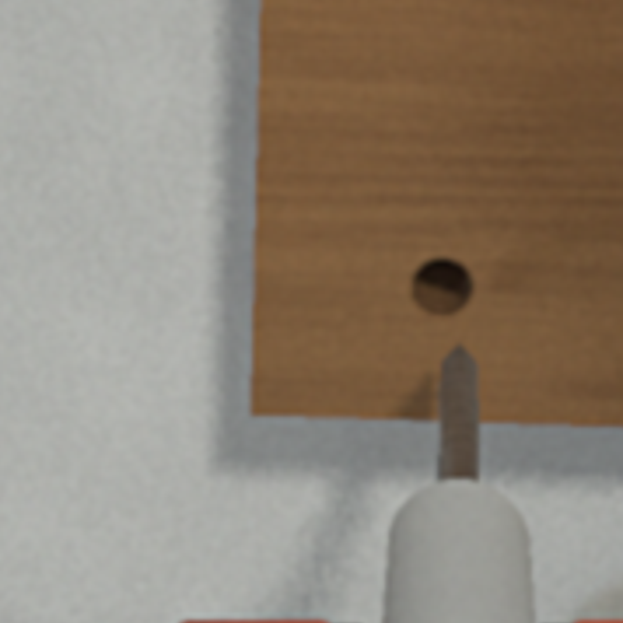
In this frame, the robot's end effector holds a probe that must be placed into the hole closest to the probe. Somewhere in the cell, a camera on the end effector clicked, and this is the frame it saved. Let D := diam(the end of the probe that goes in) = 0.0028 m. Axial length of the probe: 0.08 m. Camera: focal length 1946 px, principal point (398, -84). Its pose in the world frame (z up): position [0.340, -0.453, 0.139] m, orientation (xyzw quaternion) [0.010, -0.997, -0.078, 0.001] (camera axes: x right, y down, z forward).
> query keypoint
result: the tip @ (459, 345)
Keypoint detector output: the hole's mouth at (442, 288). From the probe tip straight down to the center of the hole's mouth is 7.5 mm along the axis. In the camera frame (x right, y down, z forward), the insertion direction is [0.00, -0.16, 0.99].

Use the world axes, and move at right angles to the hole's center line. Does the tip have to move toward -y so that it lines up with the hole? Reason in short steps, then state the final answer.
Move to the right ≈ -1.0 mm, along [-1.00, -0.09, 0.00]
Move further from the camera ≈ -1.9 mm, along [-0.09, 1.00, 0.00]
y: -1.0 × -0.09 + -1.9 × 1.0 = -1.8 mm
So: yes

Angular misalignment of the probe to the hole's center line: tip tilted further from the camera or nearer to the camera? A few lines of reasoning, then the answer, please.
Tip at (459, 345)
30 mm back along its center line: (458, 547)
If it were straight, that would be at (474, 530)
The difference has a component of 16.8 px further from the camera
At about 15.41 px/mm, that's 16.8 / 15.41 = 1.1 mm
Its rear end leans asin(1.1 / 30) = 2° that way, so its tip points nearer to the camera
So: nearer

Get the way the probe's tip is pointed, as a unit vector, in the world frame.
[-0.03, -0.04, -1.00]

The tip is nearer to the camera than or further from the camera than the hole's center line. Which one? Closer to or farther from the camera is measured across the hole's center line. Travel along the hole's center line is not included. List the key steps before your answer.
Tip at (459, 345), hole at (442, 288)
Gap along the axis ≈ 7.5 mm
Pushed straight in, it lands at (456, 310)
Its miss has a component of 23.1 px further from the camera
Scale that way ≈ 12.0 px/mm
Offset = 23.1 / 12.0 = 1.9 mm
So: further

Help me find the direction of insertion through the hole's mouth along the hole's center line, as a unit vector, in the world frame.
[0.00, 0.00, -1.00]

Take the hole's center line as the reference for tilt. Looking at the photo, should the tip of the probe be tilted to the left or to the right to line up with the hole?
To the left.

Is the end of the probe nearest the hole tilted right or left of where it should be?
right
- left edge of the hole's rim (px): (412, 290)
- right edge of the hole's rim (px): (472, 286)
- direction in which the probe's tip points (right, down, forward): [0.03, -0.19, 0.98]
